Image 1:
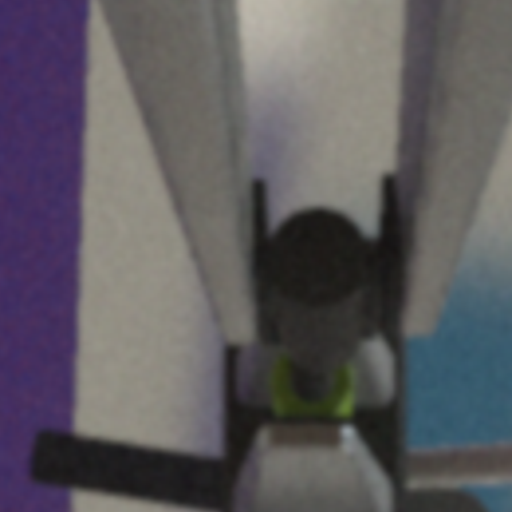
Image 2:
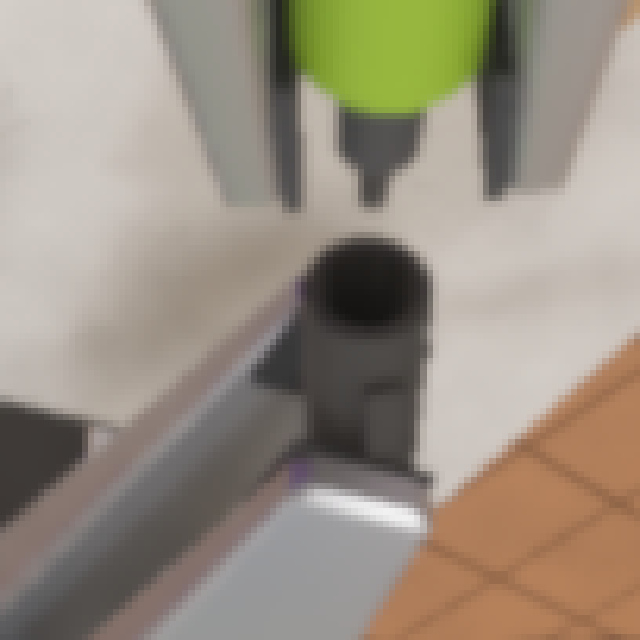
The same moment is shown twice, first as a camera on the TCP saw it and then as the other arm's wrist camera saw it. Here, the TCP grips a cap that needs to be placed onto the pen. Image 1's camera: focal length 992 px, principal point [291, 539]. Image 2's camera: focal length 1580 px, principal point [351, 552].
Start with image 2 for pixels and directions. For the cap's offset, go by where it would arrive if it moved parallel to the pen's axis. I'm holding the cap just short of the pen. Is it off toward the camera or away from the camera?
It's off toward the camera.

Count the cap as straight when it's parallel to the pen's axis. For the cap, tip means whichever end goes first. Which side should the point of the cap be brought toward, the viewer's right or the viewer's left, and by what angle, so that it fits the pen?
The viewer's right, 1.9°

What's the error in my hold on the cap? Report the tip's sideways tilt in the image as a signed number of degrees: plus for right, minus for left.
-1.9°

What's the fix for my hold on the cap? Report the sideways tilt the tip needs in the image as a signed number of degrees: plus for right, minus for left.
1.9°
